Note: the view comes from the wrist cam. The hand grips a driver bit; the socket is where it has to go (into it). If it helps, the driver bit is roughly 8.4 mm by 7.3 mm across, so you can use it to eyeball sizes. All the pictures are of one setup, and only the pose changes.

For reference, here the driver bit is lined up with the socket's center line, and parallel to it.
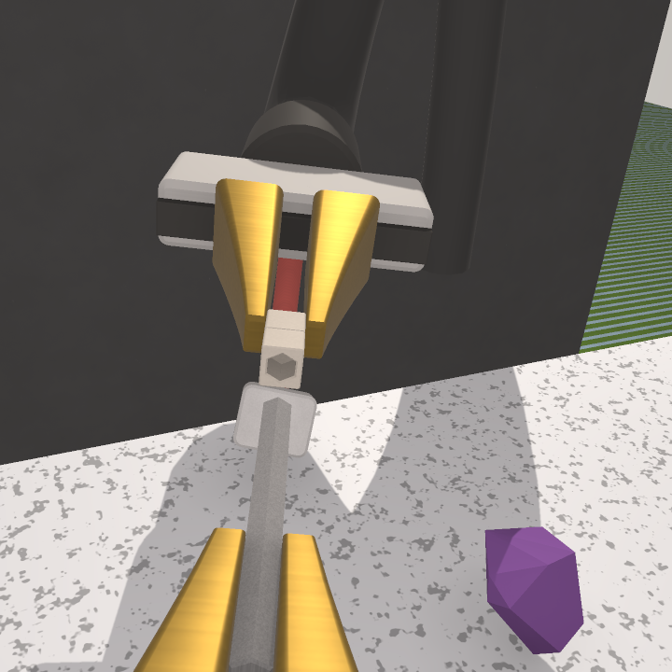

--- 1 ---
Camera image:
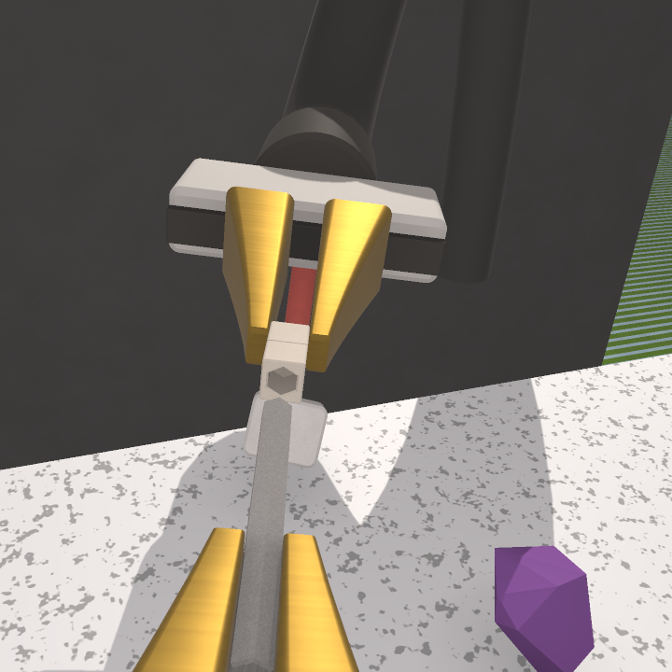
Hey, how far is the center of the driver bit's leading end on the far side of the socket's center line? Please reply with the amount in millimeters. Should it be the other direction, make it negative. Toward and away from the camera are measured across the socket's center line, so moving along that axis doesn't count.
-1.5

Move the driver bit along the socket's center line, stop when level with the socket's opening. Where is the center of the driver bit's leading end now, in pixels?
(282, 377)

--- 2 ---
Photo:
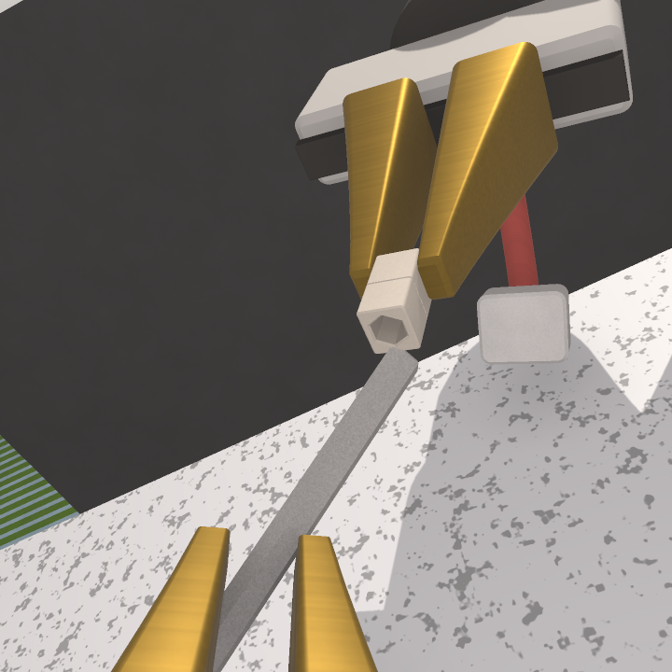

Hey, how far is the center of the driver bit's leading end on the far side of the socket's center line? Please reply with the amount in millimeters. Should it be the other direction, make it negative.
-3.0

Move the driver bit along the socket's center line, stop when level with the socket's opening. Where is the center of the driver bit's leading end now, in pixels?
(412, 328)

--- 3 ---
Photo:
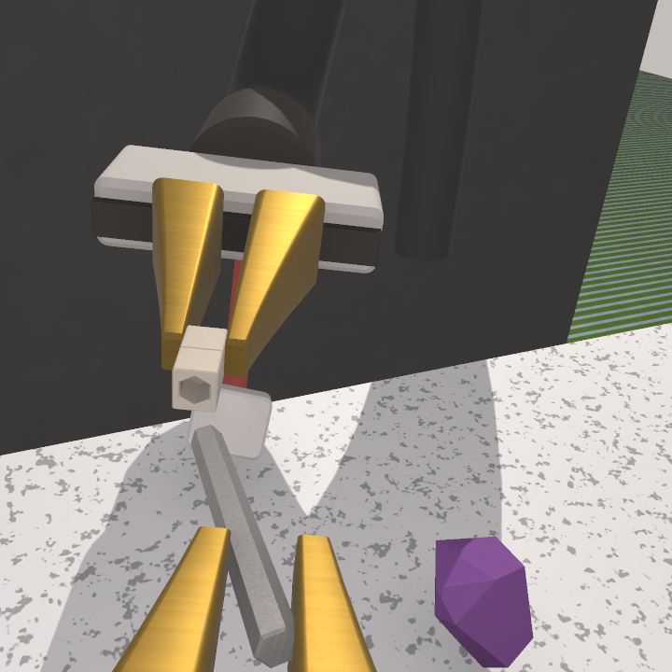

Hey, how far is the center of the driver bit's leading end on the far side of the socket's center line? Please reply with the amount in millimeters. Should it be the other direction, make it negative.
5.1

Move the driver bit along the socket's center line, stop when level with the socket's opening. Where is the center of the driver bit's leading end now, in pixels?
(212, 411)

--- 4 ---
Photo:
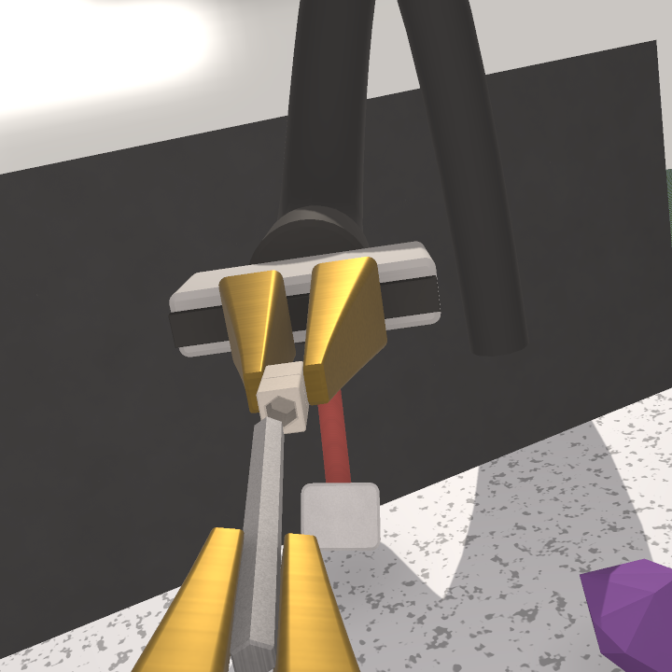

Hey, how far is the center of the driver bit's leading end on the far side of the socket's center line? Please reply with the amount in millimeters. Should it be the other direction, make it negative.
0.6

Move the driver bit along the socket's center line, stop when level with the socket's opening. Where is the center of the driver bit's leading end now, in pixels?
(273, 412)

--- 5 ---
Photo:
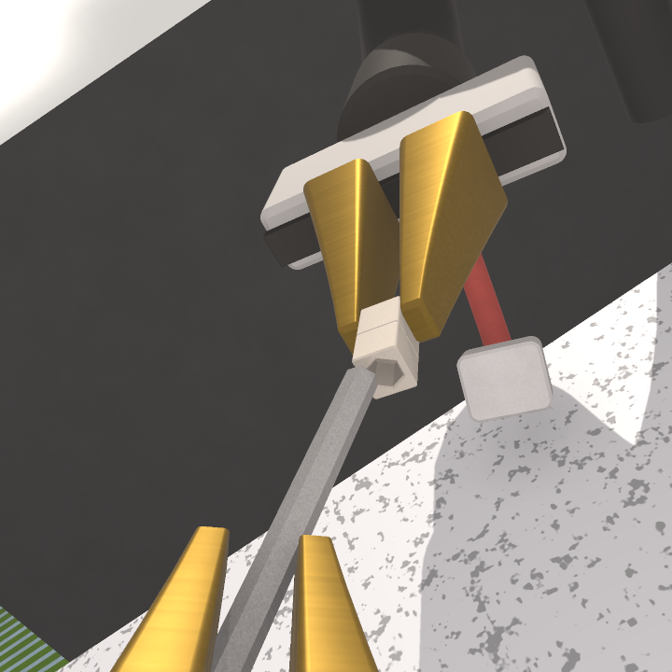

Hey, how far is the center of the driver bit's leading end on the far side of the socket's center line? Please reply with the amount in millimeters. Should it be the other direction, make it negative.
0.7

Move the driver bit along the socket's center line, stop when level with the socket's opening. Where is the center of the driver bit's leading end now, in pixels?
(363, 373)

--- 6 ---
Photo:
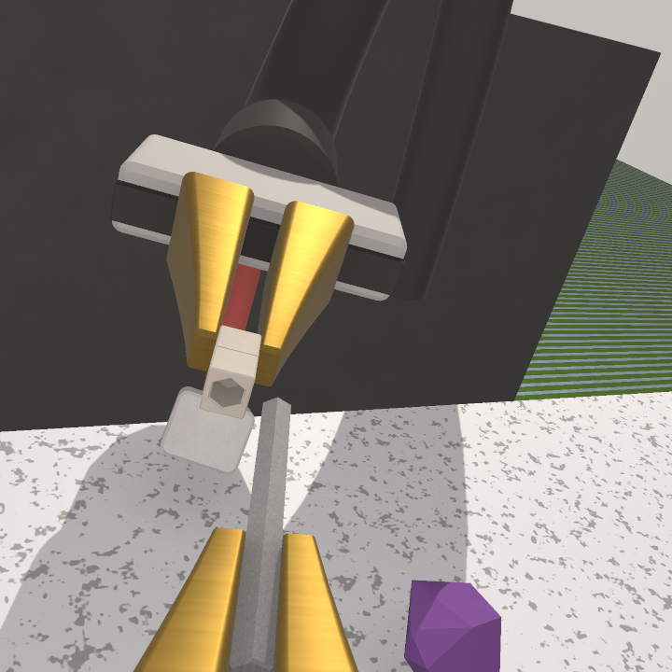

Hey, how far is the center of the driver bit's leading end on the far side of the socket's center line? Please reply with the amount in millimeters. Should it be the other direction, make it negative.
1.9

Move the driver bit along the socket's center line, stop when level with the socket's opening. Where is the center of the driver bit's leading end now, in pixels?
(276, 407)

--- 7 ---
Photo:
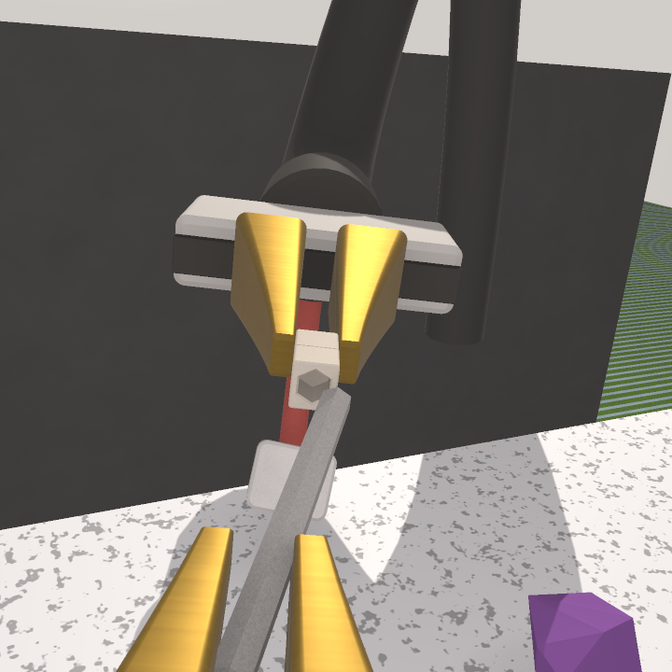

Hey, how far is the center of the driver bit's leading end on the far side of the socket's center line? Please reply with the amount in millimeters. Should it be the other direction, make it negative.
2.4

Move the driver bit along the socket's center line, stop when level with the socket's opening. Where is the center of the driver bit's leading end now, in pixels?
(336, 395)
